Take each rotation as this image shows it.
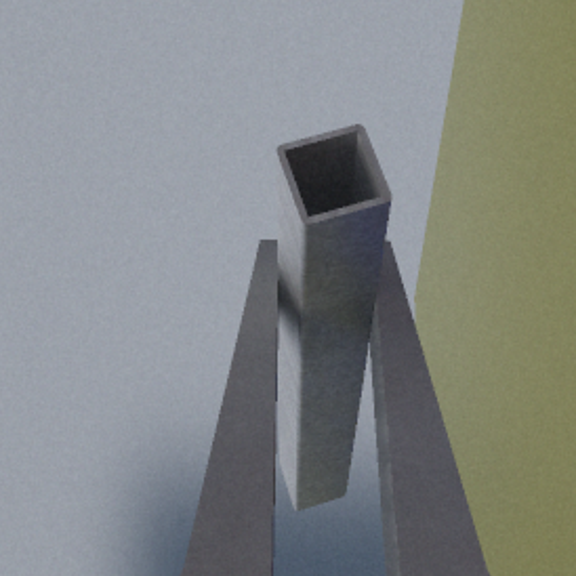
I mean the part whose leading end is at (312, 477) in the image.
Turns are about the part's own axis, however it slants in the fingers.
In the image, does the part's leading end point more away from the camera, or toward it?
away

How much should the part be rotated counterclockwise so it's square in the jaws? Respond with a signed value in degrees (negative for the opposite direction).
-18
